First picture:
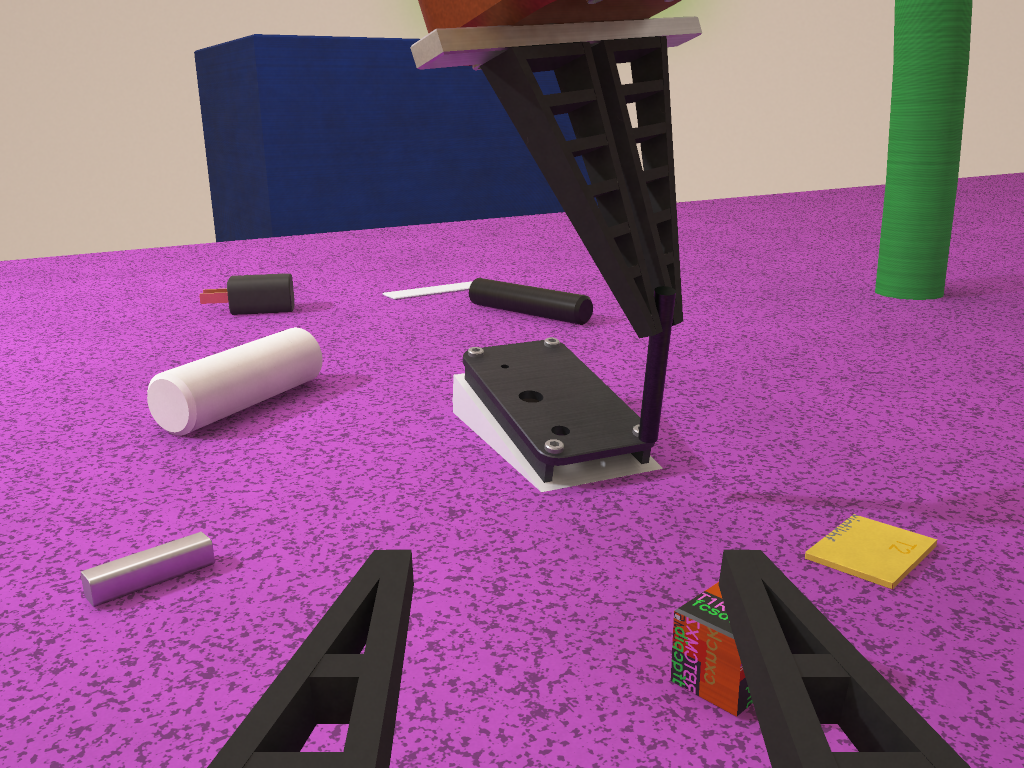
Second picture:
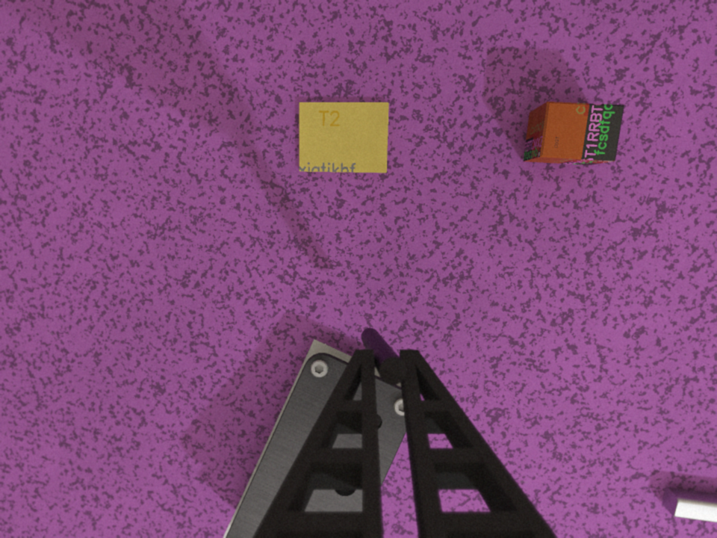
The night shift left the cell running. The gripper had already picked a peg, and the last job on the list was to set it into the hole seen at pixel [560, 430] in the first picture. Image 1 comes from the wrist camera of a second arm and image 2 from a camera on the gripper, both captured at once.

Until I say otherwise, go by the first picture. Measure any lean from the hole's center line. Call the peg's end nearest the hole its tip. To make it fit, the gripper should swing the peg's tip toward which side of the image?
Left
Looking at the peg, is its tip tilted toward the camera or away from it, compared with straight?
away
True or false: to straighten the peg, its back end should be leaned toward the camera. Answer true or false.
false
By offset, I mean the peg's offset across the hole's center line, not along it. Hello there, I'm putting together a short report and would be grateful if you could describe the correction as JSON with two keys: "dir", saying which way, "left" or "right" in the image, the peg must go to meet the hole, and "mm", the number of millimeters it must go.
{"dir": "left", "mm": 28.5}
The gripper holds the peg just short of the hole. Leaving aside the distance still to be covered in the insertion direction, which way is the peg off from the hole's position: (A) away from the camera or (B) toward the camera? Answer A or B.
B
